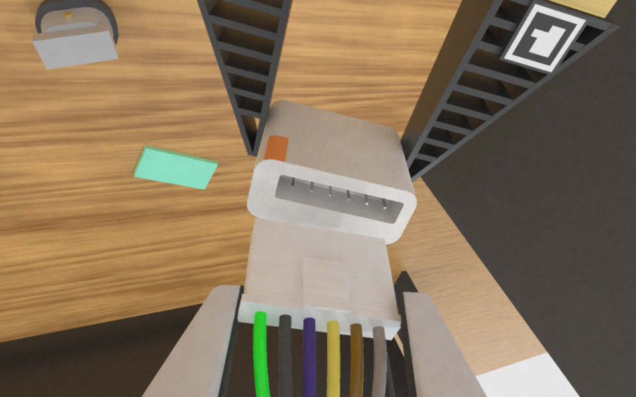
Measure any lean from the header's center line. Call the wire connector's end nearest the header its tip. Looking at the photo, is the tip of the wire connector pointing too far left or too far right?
It's pointing too far left.
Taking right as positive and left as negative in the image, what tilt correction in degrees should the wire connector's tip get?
2°
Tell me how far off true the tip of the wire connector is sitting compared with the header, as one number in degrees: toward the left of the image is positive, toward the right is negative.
2°
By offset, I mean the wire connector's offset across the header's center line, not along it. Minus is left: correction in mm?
6.3 mm
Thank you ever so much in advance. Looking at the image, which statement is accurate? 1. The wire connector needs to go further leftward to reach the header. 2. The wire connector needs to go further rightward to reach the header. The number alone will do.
2
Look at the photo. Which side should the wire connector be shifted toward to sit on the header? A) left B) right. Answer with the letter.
B
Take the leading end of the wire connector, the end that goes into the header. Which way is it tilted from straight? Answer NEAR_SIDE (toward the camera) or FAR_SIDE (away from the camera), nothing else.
NEAR_SIDE
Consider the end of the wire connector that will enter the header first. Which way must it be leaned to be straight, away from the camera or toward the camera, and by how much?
Away from the camera, 5°
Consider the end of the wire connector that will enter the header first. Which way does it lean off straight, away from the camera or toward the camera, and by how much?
Toward the camera, 5°
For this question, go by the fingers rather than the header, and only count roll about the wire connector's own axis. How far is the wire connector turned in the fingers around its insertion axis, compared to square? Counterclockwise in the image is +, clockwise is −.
-14°
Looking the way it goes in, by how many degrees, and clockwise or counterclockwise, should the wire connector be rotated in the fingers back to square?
It should be rotated 14° counterclockwise back to square.
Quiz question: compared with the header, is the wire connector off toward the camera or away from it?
Away from it
